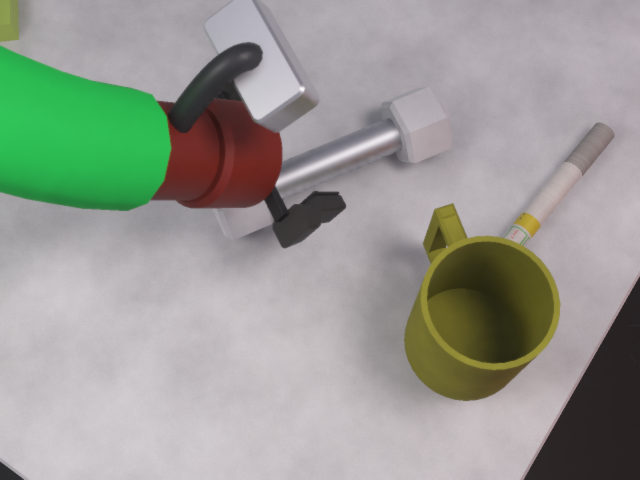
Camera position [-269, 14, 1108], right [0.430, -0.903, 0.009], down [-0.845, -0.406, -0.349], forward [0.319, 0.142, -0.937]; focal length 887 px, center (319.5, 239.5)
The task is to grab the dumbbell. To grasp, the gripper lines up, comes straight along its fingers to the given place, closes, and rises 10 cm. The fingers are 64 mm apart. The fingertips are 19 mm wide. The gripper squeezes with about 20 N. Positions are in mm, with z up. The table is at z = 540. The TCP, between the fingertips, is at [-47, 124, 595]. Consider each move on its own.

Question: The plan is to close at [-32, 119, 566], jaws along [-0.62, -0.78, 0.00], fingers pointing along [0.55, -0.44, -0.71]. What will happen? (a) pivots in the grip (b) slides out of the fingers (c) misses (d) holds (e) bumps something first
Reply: d

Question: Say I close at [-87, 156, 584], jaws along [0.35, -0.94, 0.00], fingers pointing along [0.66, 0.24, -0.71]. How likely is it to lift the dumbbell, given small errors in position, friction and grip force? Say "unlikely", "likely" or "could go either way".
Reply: unlikely

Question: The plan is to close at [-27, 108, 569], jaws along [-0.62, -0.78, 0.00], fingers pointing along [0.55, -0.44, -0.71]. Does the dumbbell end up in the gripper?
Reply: Yes
